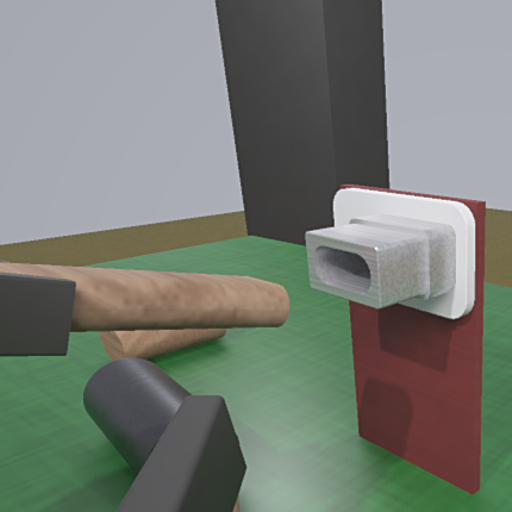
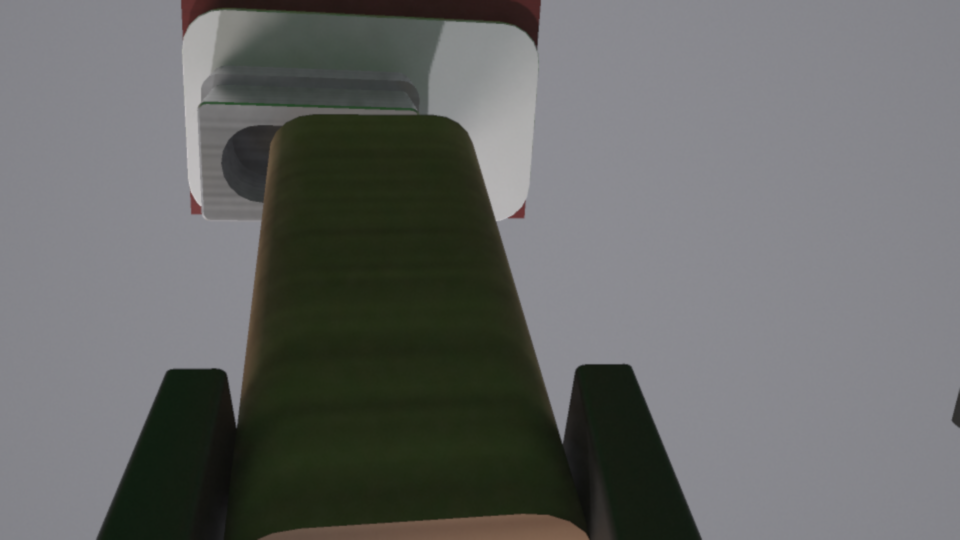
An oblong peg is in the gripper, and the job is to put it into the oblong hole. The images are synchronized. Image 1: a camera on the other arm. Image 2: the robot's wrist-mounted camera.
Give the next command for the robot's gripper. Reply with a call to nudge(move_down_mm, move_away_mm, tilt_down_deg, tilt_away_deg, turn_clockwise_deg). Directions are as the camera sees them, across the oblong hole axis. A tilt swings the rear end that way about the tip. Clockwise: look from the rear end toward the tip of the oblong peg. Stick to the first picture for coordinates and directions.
nudge(-3.6, -11.0, 14, 5, 2)

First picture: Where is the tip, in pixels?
(261, 301)

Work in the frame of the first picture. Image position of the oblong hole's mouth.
(340, 269)

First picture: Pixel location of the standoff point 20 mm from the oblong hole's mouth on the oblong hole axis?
(289, 282)

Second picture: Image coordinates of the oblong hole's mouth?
(311, 165)

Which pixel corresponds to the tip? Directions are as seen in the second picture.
(373, 156)

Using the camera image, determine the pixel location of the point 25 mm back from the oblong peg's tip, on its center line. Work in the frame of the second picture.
(381, 249)

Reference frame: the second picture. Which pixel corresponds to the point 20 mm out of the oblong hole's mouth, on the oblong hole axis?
(309, 194)

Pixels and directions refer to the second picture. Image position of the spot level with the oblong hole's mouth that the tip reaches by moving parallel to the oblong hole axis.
(365, 126)

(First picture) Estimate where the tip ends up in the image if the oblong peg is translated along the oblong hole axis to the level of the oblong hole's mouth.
(325, 284)
